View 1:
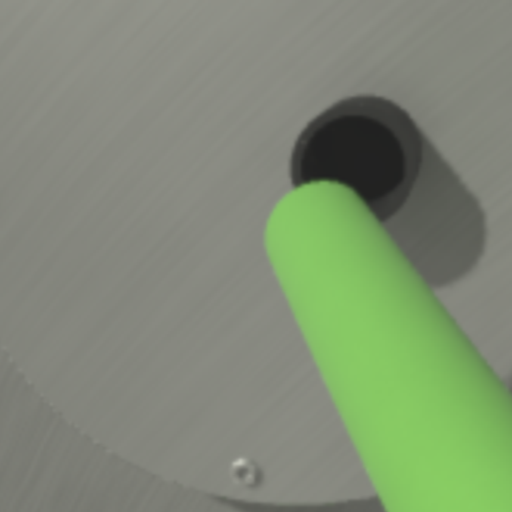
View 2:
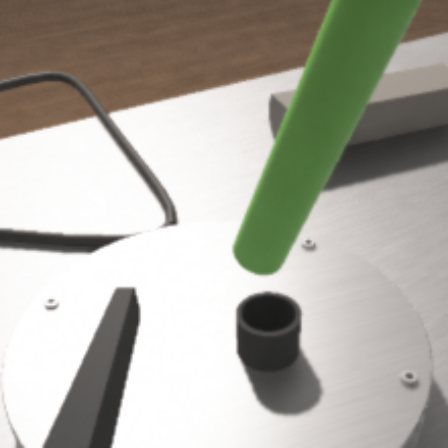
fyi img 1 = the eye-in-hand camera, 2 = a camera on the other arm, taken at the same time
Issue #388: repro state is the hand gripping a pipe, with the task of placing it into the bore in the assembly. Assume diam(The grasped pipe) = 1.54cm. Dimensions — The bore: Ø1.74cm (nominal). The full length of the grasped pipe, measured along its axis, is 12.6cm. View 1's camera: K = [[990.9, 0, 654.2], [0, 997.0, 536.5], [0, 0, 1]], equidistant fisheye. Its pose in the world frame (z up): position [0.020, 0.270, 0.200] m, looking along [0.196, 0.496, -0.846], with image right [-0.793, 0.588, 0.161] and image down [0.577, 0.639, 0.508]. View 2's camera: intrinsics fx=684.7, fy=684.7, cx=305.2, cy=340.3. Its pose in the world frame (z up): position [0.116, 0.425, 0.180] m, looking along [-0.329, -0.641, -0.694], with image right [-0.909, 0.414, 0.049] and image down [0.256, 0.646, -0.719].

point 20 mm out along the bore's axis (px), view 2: x=269, y=262

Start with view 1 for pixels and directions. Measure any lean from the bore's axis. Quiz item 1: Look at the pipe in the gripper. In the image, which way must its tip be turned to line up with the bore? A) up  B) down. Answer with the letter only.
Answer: B

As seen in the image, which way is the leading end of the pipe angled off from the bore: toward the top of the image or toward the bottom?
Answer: top
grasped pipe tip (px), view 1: x=318, y=234
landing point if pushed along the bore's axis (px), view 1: x=343, y=197

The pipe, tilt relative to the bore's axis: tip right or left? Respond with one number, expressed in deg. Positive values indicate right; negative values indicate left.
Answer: -19.4
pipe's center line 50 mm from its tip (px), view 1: x=421, y=405
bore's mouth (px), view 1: x=352, y=167
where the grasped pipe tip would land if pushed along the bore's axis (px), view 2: x=258, y=321
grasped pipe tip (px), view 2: x=258, y=253

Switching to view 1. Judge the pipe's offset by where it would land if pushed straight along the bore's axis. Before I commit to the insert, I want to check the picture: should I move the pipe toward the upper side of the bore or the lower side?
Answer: Move it toward the upper side in the picture.

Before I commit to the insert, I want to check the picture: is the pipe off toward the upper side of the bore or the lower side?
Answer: It's off toward the lower side in the picture.

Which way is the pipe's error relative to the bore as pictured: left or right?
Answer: Left

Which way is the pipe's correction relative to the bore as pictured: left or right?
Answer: Right
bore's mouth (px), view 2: x=268, y=313
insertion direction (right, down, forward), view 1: [-0.16, -0.51, 0.85]

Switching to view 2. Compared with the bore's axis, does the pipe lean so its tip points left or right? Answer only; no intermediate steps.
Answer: left

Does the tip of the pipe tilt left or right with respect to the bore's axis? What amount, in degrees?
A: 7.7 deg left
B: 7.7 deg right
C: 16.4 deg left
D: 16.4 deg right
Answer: C

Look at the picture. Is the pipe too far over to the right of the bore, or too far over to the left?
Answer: left

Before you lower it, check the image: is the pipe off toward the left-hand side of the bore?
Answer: Yes
